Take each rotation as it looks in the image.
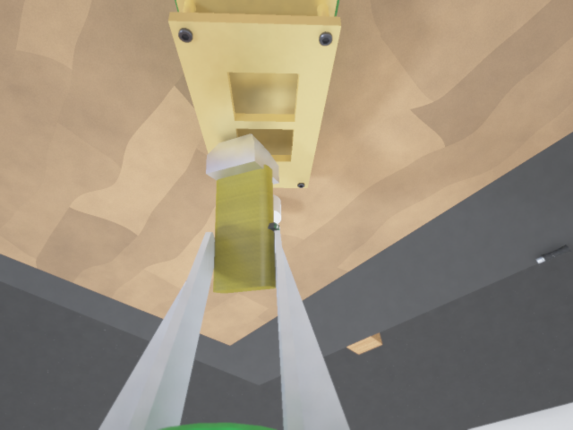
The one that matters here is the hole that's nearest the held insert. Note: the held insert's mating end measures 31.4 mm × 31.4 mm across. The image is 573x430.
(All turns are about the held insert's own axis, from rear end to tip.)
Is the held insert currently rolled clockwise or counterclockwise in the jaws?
counterclockwise

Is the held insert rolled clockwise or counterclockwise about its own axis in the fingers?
counterclockwise
